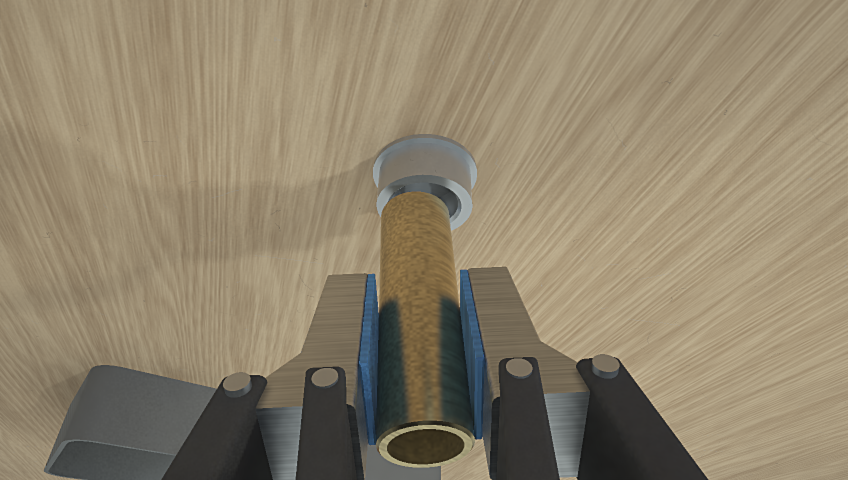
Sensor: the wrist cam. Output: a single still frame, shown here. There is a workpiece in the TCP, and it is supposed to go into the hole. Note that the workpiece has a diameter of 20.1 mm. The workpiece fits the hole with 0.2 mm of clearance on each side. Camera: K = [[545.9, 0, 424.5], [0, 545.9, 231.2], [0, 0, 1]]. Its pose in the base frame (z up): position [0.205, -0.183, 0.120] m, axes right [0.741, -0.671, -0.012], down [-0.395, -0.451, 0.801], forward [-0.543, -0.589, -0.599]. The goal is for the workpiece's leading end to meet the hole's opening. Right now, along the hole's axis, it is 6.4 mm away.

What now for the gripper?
Swing the workpiece's back end 3.0° left and 9.7° farther from the camera, pivoting on its tip. Move the workpiece 2.7 mm right and 2.8 mm farther from the camera. Then push it straight in.

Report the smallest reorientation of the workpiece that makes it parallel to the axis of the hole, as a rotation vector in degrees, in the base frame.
[5, -9, 0]

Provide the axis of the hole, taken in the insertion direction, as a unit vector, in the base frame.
[0.00, 0.00, -1.00]

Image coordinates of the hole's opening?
(424, 207)

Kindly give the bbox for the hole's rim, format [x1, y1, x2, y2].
[391, 184, 458, 227]

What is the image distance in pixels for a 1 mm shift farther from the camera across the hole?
2.1

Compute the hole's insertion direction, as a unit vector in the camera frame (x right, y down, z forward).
[0.01, -0.80, 0.60]

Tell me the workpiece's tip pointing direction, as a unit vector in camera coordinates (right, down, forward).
[-0.04, -0.69, 0.72]

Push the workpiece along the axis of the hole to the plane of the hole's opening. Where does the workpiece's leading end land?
(415, 201)
